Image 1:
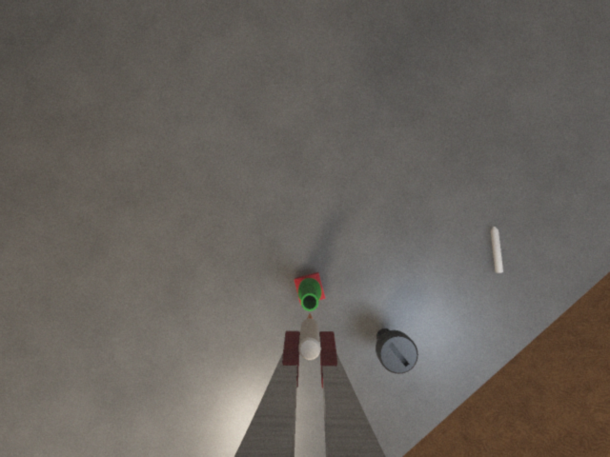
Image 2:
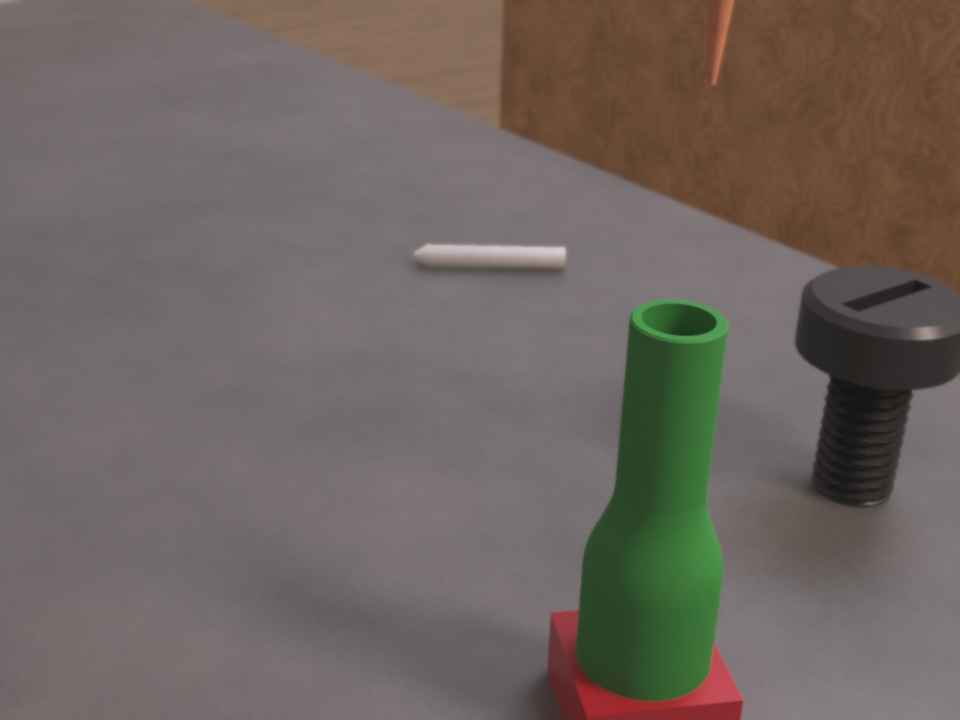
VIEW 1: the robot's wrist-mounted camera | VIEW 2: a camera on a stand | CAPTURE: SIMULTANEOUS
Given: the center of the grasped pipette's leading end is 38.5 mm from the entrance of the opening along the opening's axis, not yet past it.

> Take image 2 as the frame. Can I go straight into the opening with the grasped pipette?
Yes. It's lined up and straight, so push it straight in.
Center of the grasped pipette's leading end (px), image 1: (309, 314)
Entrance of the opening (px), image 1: (309, 302)
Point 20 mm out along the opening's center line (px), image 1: (309, 307)
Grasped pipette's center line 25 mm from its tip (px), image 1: (309, 324)
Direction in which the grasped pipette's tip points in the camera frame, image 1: [0.05, 0.04, 1.00]
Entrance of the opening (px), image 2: (679, 319)
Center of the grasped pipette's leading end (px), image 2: (710, 83)
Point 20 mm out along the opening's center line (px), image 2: (691, 201)
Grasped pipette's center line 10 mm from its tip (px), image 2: (718, 14)
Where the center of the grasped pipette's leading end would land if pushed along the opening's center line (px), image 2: (684, 319)
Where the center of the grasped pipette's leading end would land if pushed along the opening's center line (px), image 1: (309, 303)
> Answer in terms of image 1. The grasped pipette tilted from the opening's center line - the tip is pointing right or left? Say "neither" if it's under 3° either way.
neither
